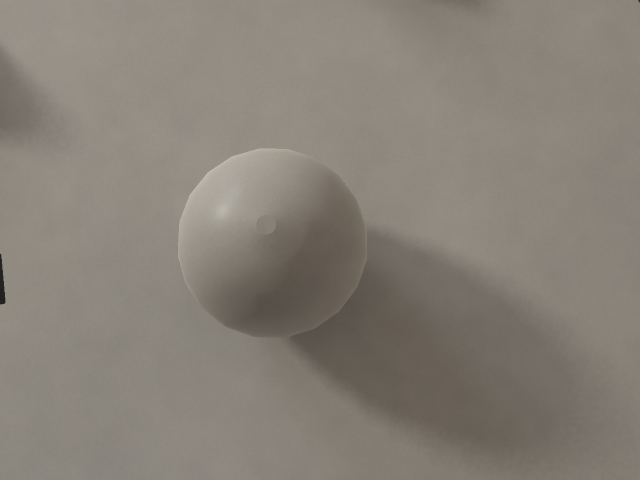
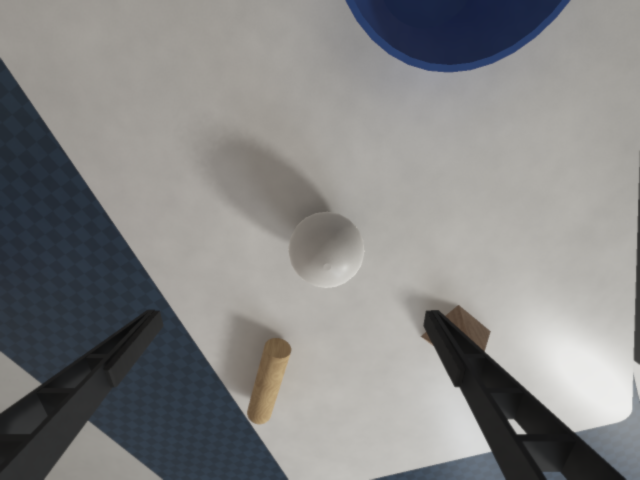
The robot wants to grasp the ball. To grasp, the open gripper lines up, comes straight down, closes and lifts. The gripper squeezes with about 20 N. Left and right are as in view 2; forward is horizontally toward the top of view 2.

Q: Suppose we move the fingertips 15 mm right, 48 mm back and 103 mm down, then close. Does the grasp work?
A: No.

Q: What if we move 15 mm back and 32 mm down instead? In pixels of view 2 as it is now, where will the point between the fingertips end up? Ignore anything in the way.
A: (299, 302)

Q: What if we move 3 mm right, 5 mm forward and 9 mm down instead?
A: (301, 295)

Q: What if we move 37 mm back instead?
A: (296, 387)

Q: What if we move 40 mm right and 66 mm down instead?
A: (367, 249)

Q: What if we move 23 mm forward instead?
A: (291, 264)

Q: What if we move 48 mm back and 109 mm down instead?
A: (306, 282)

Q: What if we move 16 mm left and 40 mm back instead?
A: (259, 392)
